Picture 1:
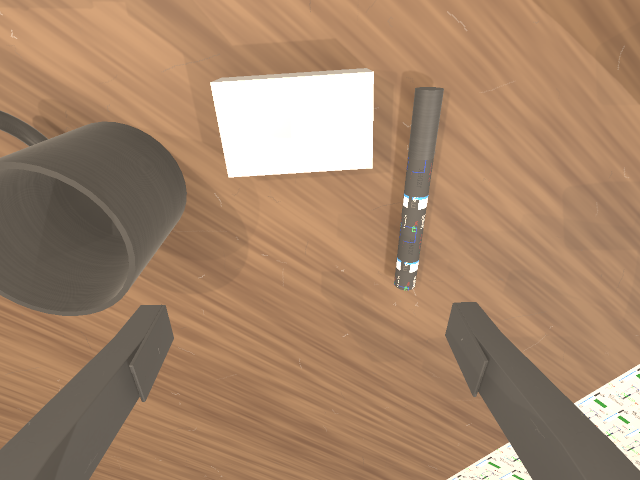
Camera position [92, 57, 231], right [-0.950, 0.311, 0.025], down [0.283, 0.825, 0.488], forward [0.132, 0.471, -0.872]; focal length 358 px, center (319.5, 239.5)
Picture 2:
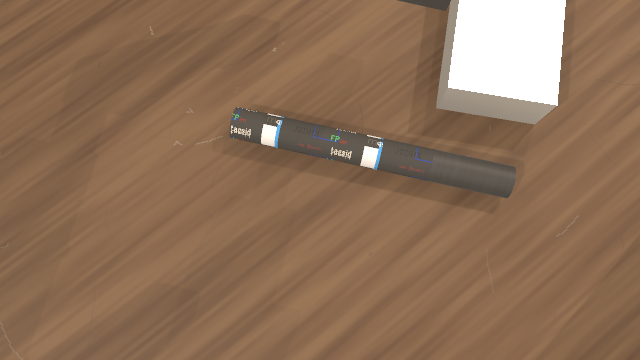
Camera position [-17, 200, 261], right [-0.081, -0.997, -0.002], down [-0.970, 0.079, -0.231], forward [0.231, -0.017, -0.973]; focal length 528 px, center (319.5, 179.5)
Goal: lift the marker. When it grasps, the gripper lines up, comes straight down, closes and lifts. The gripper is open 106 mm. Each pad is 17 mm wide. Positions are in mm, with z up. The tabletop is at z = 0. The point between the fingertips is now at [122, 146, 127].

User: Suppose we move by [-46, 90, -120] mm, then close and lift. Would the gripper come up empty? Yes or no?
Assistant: No

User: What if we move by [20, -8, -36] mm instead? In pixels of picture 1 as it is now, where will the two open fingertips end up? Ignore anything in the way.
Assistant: [149, 266] and [377, 265]

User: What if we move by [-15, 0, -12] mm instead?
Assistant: [212, 292] and [474, 290]
